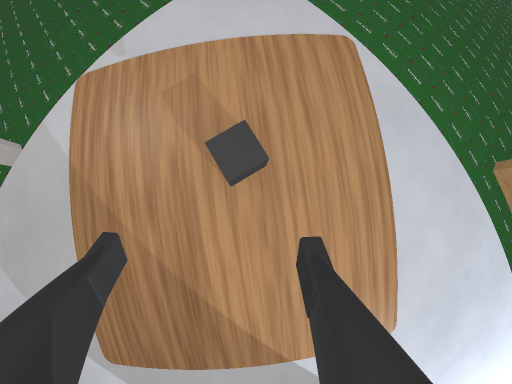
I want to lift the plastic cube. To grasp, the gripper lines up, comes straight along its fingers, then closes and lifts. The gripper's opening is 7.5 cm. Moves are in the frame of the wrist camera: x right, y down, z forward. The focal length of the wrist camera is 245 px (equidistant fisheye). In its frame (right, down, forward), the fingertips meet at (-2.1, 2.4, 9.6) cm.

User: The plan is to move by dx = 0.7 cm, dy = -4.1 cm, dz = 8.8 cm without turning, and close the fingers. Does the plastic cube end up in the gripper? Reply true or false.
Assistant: true
